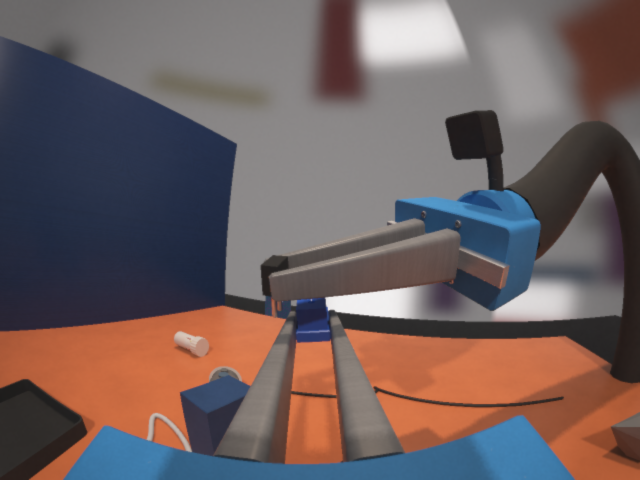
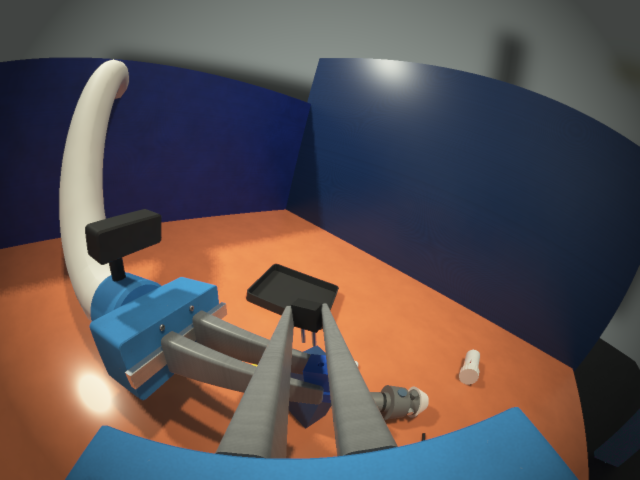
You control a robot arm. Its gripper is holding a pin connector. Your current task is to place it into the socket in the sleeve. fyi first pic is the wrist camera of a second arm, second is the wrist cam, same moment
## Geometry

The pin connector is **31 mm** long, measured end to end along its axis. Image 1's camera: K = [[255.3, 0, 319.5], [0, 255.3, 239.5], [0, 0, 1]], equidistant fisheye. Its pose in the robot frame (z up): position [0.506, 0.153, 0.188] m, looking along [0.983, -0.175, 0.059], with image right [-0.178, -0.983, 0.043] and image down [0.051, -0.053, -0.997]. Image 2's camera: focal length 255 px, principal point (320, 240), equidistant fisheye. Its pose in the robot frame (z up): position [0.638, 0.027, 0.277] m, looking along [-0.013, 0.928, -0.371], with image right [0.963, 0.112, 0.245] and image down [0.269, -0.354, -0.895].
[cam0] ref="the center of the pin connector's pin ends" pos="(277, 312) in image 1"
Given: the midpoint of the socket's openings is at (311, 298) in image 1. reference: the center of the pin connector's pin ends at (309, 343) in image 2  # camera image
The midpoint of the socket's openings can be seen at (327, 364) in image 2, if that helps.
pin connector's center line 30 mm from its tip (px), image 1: (274, 262)
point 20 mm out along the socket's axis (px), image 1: (309, 268)
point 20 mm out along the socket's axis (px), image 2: (326, 337)
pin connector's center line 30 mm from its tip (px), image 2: (306, 305)
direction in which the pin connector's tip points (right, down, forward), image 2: [0.03, 0.96, 0.28]
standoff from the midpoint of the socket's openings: 1.0 mm
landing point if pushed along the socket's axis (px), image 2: (309, 344)
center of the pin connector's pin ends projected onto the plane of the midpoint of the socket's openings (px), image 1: (277, 314)
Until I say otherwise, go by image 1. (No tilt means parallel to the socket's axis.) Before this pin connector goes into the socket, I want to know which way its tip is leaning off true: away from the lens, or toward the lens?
Toward the lens
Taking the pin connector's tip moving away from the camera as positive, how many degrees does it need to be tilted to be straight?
2.4°
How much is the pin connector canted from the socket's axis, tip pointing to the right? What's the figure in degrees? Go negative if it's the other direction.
-4.1
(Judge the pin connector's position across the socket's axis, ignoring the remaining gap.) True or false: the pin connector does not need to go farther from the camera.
False
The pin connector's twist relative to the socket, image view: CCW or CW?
CW
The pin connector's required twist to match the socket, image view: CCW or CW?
CCW
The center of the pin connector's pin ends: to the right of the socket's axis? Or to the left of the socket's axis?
left
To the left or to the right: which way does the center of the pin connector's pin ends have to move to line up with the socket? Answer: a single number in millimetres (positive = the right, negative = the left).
20.6
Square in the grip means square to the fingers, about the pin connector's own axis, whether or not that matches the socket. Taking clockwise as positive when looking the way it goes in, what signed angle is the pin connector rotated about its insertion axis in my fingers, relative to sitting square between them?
29.1°
